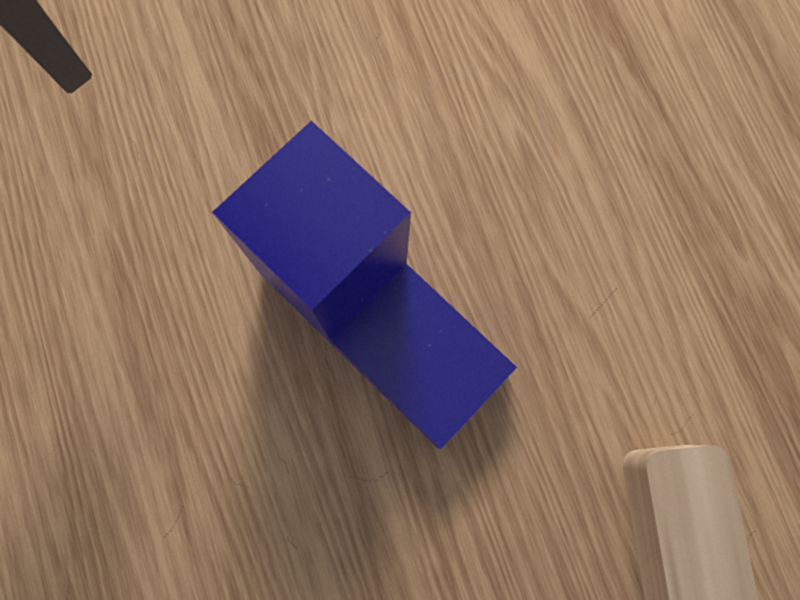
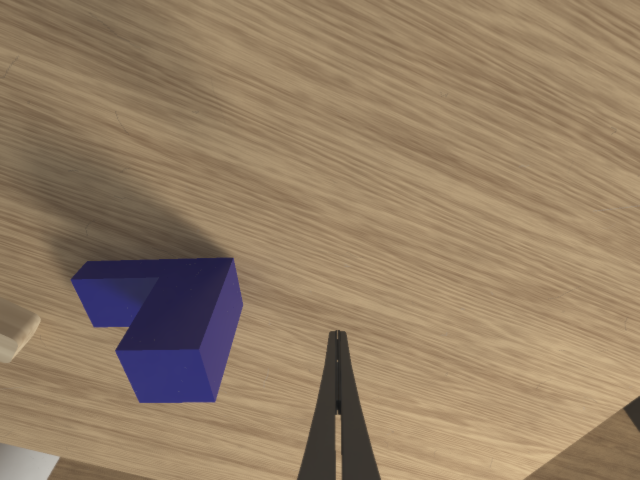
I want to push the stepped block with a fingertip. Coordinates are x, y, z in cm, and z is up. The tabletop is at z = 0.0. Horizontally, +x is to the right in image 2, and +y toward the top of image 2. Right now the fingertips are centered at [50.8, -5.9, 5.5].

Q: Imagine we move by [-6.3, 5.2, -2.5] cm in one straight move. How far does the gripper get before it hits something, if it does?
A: All the way

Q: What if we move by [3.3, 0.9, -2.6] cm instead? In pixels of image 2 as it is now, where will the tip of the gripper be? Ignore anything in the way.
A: [416, 279]

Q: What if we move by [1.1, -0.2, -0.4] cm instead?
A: [366, 333]
